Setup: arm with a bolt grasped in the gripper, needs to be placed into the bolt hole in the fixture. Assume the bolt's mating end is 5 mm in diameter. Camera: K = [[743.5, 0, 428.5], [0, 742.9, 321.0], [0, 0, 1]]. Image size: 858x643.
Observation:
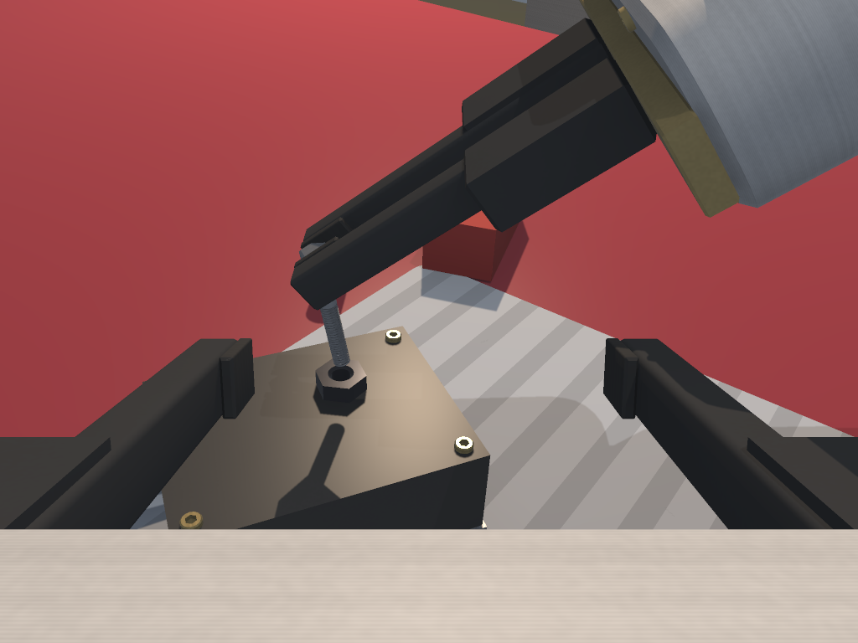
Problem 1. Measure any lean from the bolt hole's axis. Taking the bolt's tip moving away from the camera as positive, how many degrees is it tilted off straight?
-2°
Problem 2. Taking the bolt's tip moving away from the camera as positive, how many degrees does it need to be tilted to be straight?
2°
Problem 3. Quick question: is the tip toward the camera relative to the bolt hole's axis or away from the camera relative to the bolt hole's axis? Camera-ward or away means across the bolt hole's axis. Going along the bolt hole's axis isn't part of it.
Toward
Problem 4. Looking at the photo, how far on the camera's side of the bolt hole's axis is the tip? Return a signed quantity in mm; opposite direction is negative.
4
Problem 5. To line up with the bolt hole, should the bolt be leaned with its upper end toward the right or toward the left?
Its upper end should be leaned toward the right.
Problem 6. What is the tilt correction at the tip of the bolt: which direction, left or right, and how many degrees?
Left, 9°
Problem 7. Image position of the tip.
[342, 361]
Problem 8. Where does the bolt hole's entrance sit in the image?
[340, 373]
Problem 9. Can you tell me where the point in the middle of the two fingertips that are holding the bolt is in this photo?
[310, 269]
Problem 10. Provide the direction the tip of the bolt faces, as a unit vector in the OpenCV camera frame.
[0.13, 0.82, 0.55]
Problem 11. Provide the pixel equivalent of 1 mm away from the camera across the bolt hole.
2.1
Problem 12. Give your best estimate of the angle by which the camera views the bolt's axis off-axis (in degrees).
55 degrees
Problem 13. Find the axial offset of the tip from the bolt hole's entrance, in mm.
7 mm
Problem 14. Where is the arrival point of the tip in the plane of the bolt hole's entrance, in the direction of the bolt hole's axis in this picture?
[342, 381]
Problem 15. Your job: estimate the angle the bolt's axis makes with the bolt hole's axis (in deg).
9 degrees
